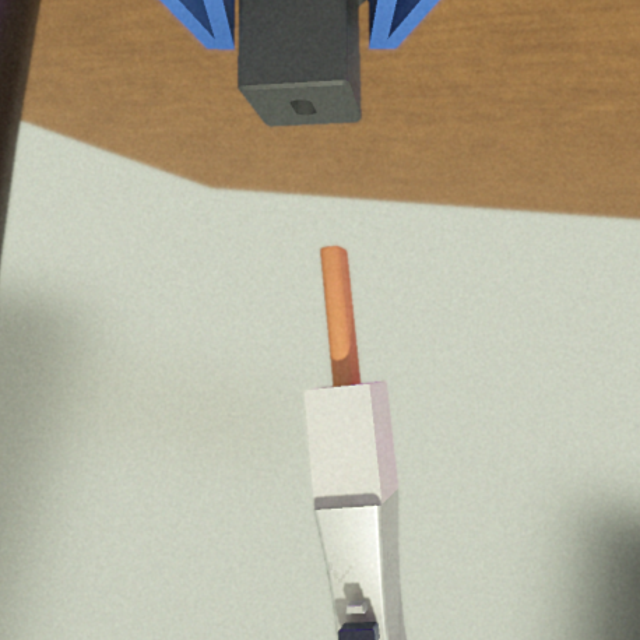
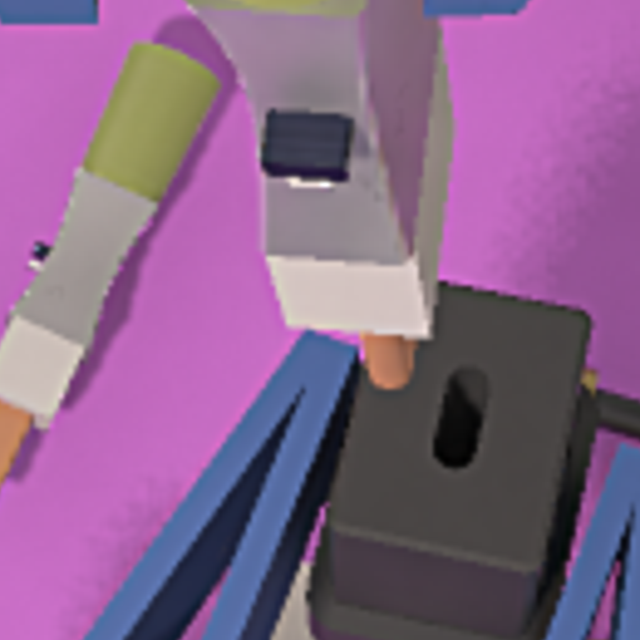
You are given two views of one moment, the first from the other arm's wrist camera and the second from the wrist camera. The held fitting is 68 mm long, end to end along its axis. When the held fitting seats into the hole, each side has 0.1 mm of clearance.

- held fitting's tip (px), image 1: (333, 249)
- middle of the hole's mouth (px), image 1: (303, 107)
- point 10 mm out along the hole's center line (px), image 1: (304, 195)
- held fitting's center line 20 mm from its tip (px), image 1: (353, 448)
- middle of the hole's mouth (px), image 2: (461, 417)
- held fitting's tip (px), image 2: (395, 336)
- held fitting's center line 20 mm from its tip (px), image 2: (360, 172)
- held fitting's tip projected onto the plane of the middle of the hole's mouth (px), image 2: (393, 437)
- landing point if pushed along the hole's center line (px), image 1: (331, 101)

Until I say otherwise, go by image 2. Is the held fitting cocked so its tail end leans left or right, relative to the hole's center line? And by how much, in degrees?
4.7° left

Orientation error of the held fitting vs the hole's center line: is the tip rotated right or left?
right

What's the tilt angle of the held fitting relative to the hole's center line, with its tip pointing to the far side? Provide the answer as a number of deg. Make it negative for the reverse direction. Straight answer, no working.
-0.7

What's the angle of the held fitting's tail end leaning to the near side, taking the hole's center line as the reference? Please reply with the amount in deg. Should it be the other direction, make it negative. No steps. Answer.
-0.7

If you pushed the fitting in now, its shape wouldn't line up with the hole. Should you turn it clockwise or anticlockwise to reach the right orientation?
Turn it clockwise.

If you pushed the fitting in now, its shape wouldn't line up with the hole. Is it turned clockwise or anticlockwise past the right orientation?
It's turned anticlockwise past it.

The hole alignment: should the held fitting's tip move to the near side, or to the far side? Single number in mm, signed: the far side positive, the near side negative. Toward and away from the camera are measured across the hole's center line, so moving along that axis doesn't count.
+1.3

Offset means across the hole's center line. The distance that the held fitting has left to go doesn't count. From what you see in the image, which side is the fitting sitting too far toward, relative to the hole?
The left

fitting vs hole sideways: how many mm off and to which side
3.7 mm, left

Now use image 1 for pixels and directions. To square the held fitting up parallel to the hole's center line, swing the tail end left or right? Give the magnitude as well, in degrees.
4.7° left

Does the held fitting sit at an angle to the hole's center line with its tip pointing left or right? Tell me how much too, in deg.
4.7° left
